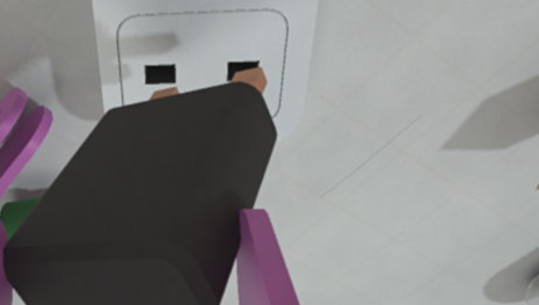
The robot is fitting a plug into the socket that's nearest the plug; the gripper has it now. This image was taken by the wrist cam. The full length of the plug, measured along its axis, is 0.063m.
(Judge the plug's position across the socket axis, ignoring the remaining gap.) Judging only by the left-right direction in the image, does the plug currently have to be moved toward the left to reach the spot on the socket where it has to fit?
Yes
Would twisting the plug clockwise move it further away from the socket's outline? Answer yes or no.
No
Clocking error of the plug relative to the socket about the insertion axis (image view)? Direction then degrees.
CCW 23 deg
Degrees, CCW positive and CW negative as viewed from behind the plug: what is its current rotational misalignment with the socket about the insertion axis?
23°
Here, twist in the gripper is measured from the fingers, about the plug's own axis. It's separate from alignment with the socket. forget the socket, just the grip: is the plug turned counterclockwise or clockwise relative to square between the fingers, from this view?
counterclockwise
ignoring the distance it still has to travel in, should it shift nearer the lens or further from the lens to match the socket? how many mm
further from the lens, 6 mm
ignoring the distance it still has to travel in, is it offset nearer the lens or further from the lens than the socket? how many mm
nearer the lens, 6 mm
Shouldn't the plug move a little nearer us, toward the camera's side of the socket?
No
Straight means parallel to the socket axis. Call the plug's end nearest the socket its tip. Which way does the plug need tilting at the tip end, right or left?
Left
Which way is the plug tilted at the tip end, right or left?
Right
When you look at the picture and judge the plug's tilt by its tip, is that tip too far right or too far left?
The tip is too far right.
